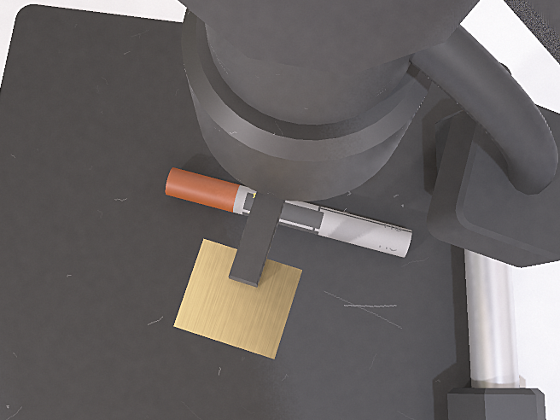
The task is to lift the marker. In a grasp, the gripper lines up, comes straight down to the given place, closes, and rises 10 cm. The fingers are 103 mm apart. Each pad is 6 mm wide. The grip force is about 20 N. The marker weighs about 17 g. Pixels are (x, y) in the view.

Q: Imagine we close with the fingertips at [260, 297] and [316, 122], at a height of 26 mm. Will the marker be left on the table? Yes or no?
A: Yes
